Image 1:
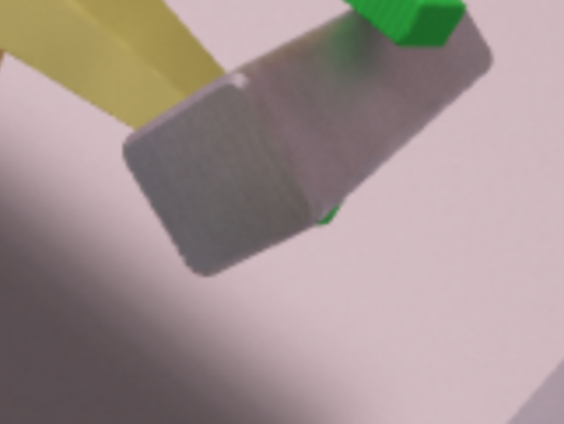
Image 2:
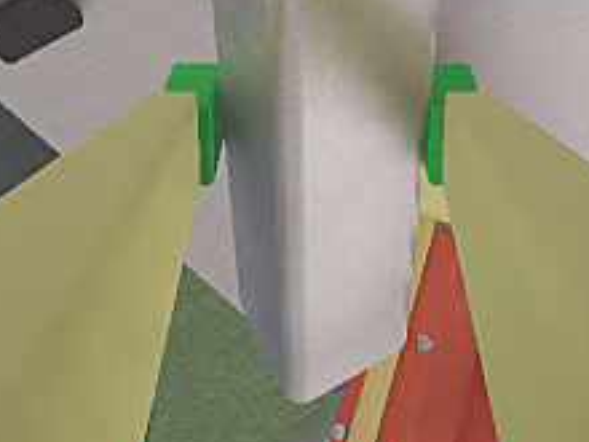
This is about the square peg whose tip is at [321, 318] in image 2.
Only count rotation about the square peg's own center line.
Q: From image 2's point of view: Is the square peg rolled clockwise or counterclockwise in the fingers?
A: Counterclockwise

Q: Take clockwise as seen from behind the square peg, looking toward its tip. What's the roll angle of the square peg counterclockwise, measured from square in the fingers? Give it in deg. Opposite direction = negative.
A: 28.5

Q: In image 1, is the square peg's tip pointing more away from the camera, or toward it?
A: Toward
